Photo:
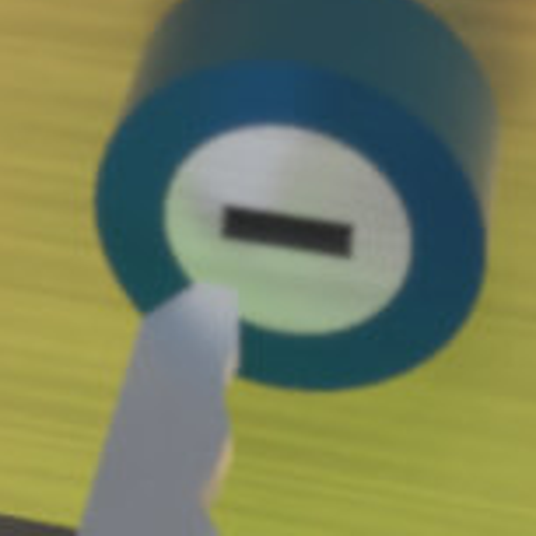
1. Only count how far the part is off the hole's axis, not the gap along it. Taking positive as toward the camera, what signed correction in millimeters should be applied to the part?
+3.1 mm
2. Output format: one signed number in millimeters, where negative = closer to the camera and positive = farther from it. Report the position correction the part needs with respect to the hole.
-3.1
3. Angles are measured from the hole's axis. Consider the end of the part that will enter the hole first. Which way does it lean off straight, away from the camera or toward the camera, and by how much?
Toward the camera, 5°
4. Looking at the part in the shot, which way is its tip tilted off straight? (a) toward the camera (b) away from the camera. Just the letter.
a
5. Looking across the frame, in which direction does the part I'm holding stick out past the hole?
To the left.
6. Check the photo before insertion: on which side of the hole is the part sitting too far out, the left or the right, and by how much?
The left, 2.4 mm
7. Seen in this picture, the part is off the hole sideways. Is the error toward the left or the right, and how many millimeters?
Toward the left, 2.4 mm
